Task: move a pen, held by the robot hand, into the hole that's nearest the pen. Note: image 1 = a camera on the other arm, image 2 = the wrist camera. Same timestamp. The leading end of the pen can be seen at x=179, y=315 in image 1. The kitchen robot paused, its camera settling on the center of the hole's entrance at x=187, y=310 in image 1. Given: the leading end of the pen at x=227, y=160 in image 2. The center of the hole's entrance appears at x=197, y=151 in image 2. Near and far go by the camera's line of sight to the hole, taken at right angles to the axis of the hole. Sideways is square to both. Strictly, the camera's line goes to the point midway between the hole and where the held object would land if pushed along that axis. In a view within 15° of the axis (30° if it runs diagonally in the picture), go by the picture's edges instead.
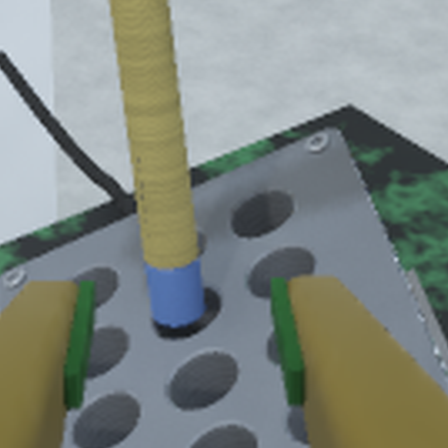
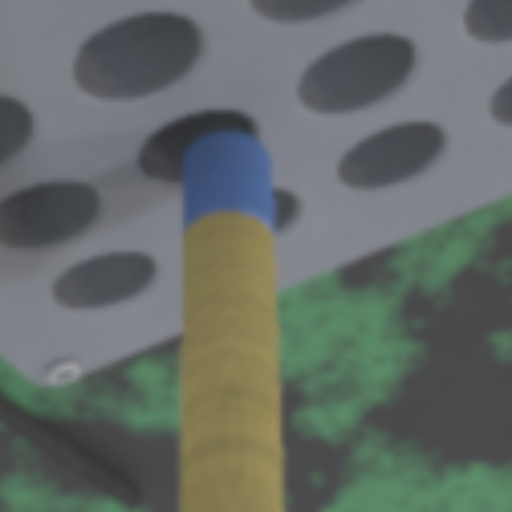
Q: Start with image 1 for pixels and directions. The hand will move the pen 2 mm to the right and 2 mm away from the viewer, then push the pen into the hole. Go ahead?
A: Not yet. Swing the pen's back end 20 degrees to the left and 6 degrees toward the viewer, pivoting on its leading end. Then make that move, and slide it straight in.
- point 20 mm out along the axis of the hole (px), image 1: x=145, y=239
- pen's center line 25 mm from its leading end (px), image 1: x=164, y=201
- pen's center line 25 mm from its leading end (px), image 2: x=229, y=324
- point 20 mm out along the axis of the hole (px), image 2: x=246, y=300
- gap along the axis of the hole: 2 mm
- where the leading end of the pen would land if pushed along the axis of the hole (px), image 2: x=222, y=146
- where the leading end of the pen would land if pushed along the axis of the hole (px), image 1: x=182, y=322

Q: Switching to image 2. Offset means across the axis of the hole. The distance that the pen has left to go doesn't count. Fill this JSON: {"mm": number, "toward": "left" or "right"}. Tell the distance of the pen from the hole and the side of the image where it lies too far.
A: {"mm": 3, "toward": "right"}

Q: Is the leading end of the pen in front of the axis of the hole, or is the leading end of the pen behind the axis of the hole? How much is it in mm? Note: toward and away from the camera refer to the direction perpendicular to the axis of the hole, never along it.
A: 1 mm behind
